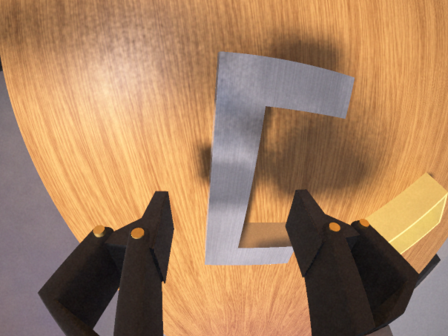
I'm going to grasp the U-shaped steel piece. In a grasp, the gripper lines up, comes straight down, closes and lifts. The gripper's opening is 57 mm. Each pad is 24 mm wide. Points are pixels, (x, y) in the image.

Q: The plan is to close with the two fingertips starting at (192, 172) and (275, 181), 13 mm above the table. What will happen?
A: It's held firmly, and lifts cleanly.
